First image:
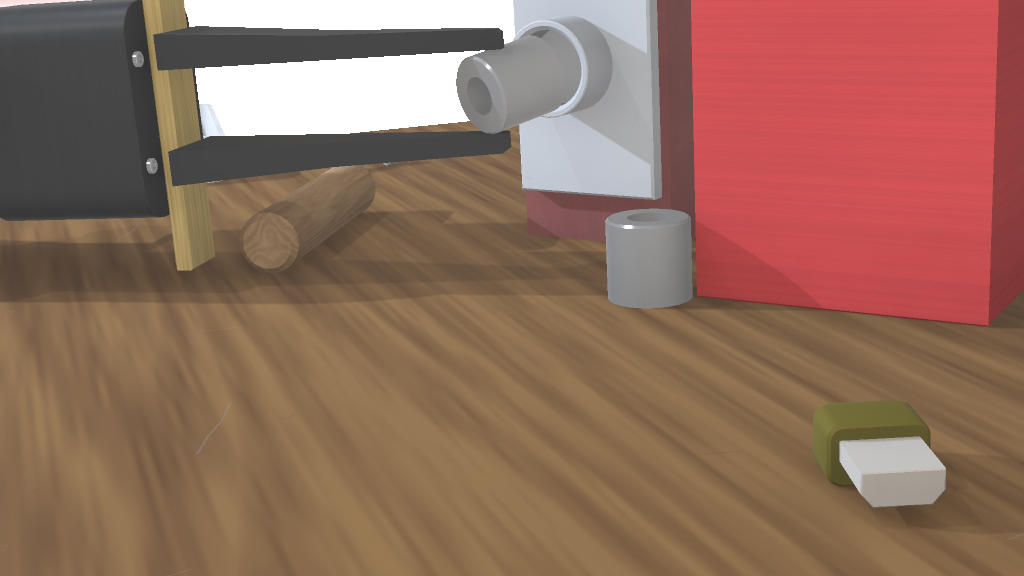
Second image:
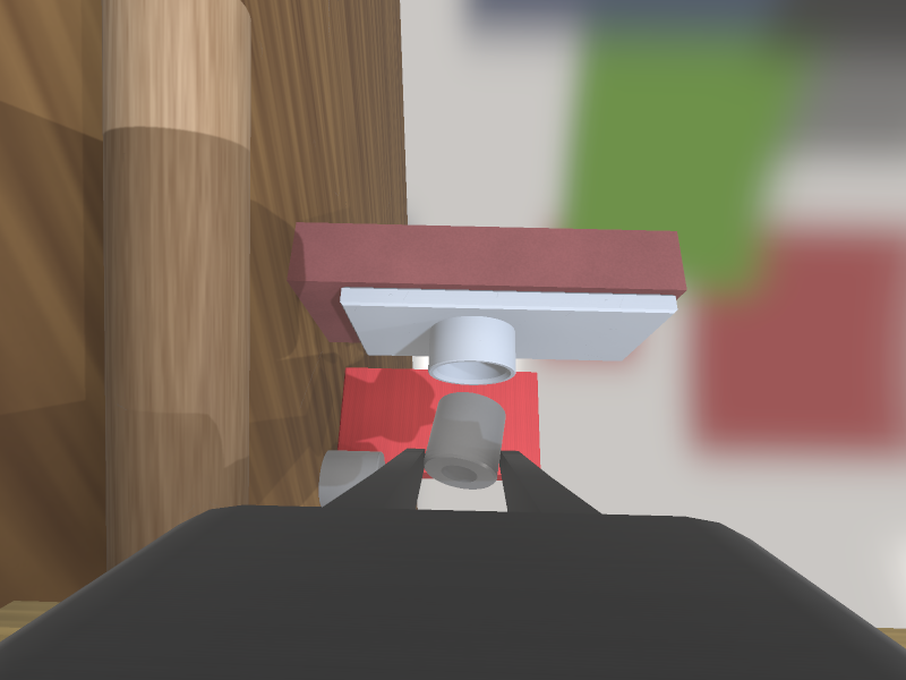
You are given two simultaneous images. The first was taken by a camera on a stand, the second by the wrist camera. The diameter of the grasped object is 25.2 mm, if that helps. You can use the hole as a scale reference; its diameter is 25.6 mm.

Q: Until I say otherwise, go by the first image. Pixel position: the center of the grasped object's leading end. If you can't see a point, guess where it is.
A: (539, 74)
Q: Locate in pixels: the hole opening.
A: (545, 69)
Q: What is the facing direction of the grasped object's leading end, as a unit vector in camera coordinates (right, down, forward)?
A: [0.77, -0.36, 0.52]
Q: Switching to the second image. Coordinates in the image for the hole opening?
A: (471, 373)
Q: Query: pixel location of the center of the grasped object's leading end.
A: (471, 411)
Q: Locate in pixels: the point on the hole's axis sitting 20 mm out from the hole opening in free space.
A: (471, 428)
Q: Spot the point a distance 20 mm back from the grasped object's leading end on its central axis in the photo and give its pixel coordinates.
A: (461, 462)
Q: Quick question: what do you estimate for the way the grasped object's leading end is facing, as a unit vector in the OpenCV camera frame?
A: [0.19, -0.76, 0.62]
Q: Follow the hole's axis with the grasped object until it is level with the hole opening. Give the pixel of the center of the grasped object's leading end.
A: (471, 378)
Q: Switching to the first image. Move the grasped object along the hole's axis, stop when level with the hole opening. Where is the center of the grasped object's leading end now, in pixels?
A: (560, 69)
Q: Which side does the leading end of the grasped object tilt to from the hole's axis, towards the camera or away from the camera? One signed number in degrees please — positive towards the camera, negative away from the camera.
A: +20
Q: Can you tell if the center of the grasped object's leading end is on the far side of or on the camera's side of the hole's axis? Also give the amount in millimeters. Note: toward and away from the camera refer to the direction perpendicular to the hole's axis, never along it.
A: camera's side, 5.6 mm
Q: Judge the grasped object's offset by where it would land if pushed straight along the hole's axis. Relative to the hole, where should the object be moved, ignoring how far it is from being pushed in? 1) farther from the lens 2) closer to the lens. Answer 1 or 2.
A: 1
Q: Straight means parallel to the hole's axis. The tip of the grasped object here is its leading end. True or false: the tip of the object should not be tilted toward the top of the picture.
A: True
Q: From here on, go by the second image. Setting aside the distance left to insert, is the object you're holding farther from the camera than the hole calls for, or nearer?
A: Farther
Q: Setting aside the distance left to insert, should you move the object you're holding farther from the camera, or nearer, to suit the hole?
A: Nearer
